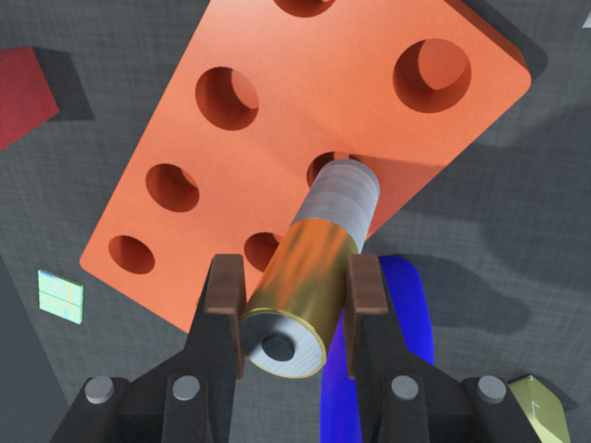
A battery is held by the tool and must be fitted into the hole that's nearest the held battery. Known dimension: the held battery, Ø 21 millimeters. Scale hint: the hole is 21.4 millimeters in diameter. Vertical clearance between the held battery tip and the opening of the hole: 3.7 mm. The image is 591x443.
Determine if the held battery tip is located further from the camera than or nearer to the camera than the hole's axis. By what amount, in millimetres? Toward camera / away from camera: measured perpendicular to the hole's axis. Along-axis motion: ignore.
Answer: 0.8 mm nearer

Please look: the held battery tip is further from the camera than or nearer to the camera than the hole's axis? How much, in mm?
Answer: 0.8 mm nearer

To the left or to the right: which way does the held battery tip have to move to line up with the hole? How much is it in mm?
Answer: 3.8 mm left

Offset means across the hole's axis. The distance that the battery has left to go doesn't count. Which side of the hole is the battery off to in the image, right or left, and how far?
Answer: Right, 3.8 mm

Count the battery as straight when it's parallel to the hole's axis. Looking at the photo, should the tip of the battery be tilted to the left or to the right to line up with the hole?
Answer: To the left.

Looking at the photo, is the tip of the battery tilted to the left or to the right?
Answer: To the right.

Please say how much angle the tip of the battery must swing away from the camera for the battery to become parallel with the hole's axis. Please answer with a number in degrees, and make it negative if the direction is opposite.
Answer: -1
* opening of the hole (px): (337, 180)
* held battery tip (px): (347, 187)
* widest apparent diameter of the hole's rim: 64 px
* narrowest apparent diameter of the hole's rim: 54 px
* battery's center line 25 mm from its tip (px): (329, 229)
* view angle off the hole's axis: 32°
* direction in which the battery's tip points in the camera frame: [0.29, -0.54, 0.79]
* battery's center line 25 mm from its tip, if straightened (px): (334, 232)
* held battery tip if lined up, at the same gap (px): (336, 185)
